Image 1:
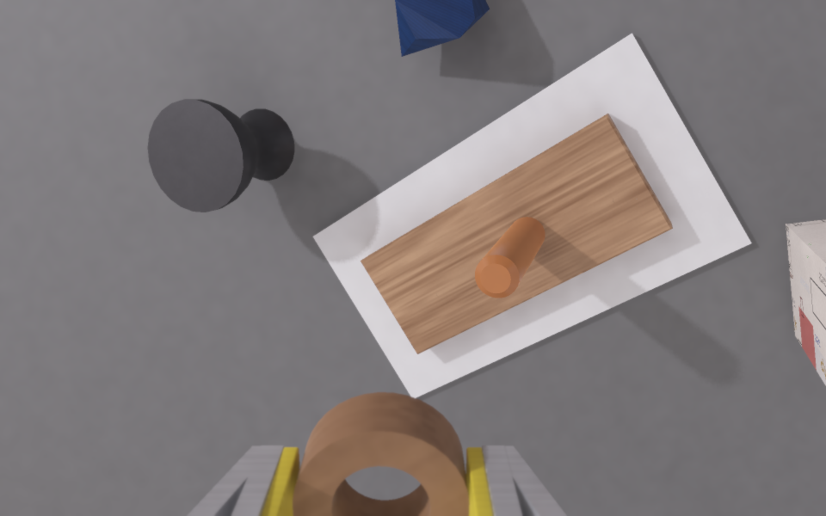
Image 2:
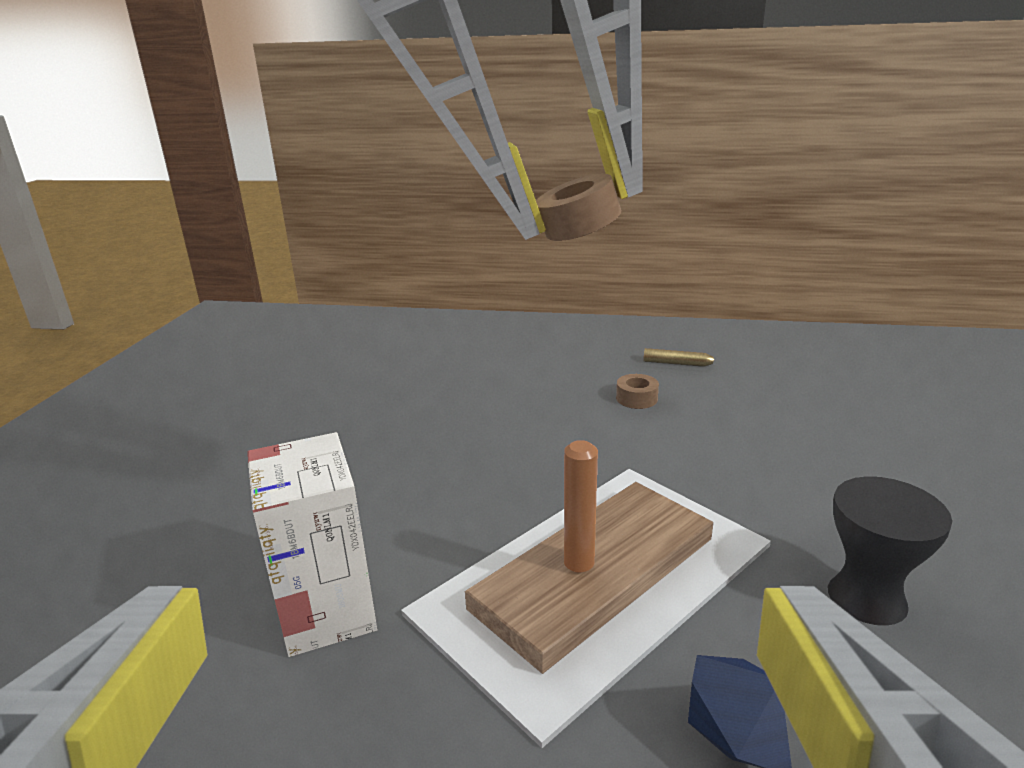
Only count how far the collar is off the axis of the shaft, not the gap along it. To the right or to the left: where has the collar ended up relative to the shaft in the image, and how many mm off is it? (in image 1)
To the left, 1 mm

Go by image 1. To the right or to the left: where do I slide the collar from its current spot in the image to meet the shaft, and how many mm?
To the right, 1 mm

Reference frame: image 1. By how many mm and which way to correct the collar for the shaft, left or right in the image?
1 mm right

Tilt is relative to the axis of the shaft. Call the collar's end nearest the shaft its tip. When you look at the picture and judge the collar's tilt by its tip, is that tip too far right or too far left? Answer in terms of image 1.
The tip is too far left.

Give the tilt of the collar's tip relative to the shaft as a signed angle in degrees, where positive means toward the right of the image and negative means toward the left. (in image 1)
-19°

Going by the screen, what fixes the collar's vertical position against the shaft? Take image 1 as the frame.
Bring it higher

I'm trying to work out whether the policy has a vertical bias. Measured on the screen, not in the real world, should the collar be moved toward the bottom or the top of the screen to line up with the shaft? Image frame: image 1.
Top

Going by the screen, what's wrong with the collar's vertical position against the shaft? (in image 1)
It's low
